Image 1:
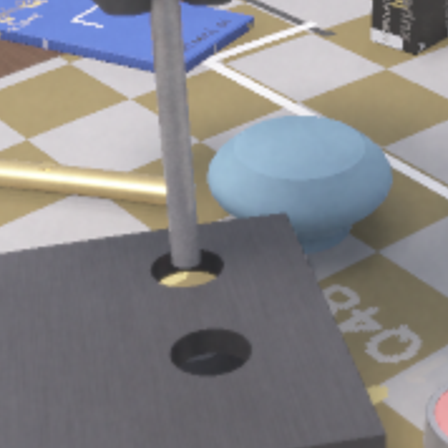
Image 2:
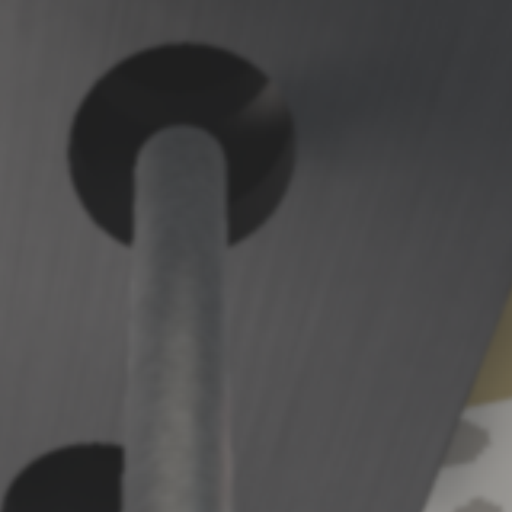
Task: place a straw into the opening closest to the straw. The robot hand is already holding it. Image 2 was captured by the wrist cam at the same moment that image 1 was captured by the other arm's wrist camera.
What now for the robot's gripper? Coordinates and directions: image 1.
It's lined up and straight, so push it straight in.

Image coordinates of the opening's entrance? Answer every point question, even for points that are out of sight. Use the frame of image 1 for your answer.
(187, 267)

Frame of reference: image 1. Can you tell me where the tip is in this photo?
(186, 260)

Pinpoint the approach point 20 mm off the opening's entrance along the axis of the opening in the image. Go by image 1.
(178, 170)

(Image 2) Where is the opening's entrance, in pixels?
(181, 155)

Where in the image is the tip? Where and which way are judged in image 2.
(180, 167)

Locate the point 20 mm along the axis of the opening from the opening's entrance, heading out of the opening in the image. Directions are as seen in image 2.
(179, 344)

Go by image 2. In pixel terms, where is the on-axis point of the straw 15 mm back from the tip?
(179, 307)

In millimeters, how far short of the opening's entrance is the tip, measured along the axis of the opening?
1.4 mm

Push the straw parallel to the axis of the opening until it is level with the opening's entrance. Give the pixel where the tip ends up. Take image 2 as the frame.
(181, 156)

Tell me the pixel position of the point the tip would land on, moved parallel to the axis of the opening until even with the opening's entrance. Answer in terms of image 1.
(186, 267)

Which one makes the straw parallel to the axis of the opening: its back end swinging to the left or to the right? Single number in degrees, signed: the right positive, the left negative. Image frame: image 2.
0
